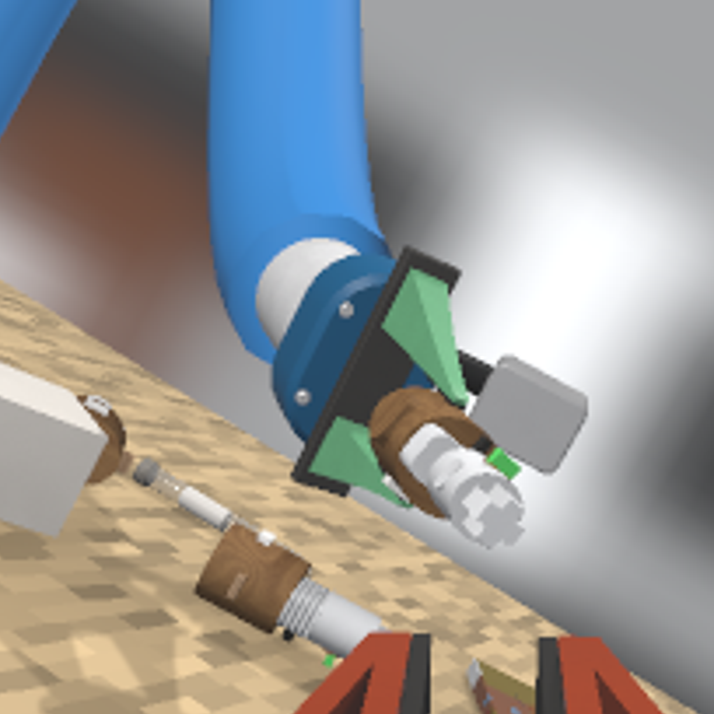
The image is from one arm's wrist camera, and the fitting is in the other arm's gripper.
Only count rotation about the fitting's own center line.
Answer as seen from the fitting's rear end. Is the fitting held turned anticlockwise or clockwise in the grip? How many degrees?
anticlockwise, 17.1°
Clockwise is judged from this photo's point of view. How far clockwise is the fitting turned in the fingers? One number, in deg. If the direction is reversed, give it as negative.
17.1
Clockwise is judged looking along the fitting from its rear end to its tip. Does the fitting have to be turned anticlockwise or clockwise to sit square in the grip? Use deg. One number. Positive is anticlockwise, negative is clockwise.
-17.1
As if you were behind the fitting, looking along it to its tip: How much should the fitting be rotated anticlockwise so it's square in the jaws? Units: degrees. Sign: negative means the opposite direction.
-17.1
